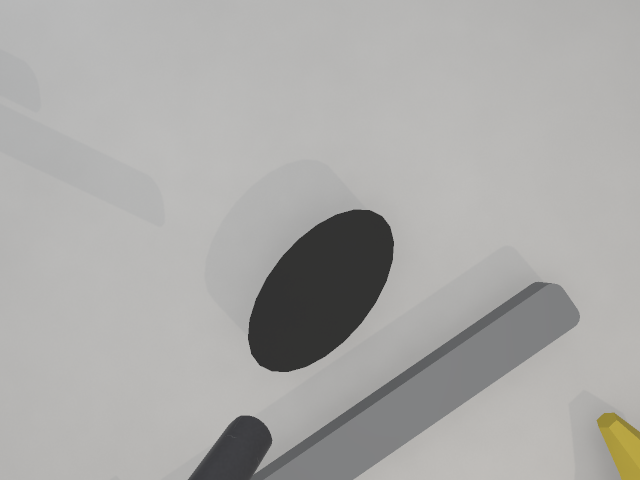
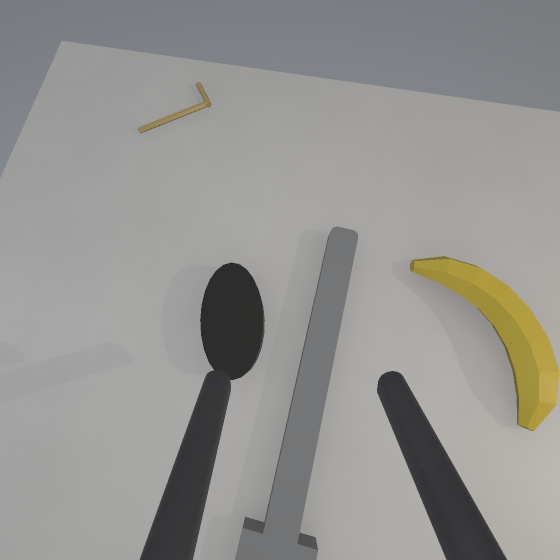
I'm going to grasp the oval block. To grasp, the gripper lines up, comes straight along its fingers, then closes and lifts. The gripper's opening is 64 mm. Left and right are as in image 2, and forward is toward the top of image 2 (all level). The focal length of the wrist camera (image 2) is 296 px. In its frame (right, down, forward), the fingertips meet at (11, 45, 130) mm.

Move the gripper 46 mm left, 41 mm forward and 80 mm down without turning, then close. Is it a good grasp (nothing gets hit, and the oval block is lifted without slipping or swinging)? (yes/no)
yes

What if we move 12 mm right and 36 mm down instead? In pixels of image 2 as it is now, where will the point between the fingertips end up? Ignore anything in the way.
(321, 376)

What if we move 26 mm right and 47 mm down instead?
(341, 374)
